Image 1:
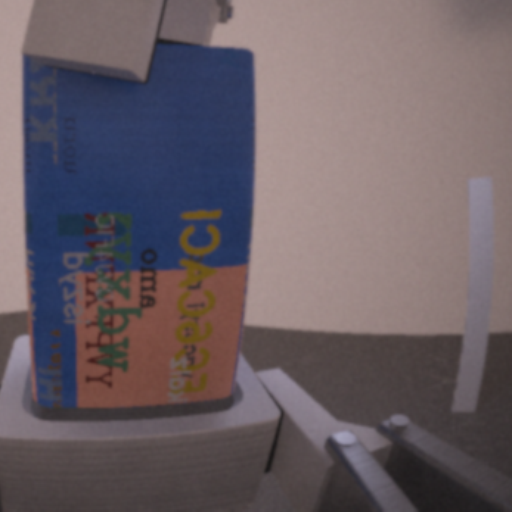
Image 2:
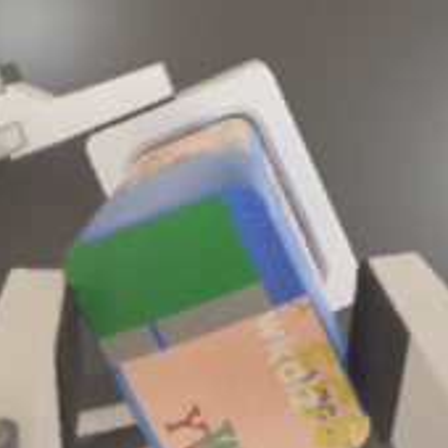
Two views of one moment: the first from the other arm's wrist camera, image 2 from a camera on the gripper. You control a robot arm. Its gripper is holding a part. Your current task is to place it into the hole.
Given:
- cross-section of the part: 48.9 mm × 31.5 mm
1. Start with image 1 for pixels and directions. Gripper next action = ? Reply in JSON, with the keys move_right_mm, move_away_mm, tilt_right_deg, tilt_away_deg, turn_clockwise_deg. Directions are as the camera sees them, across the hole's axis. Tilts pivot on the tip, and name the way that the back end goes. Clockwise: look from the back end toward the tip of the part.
{"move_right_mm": -0.1, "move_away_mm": 0.2, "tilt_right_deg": 0, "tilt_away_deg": 0, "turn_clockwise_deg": 0}
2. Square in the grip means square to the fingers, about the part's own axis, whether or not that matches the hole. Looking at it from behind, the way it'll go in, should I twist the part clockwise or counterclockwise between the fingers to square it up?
clockwise
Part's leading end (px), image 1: (131, 372)
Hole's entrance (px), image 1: (130, 376)
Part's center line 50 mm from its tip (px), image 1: (136, 184)
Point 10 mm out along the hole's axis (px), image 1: (131, 345)
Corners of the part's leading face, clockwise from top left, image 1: (43, 346), (204, 340), (236, 396), (33, 407)
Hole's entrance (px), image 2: (227, 223)
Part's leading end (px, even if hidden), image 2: (226, 225)
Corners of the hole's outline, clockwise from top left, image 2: (124, 157), (248, 105), (328, 282), (205, 331)
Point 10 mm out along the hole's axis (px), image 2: (226, 233)
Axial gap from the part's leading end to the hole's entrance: 1.6 mm
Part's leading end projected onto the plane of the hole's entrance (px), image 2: (226, 223)
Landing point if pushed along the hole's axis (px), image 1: (131, 377)
